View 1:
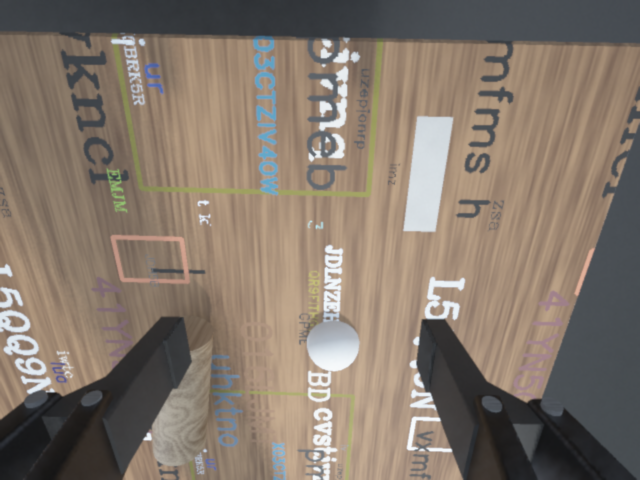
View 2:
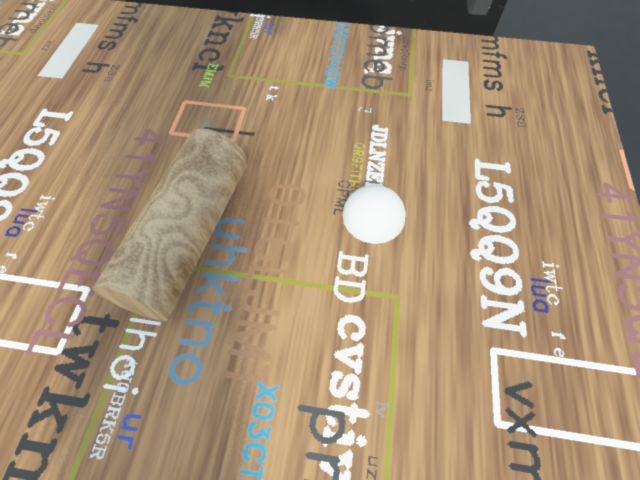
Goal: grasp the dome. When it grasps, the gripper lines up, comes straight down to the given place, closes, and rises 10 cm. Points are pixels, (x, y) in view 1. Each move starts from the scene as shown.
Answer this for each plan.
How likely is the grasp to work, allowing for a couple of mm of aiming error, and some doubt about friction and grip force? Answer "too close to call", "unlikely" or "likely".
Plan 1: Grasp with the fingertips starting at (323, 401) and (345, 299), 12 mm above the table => too close to call
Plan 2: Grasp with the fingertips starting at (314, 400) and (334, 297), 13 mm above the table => unlikely
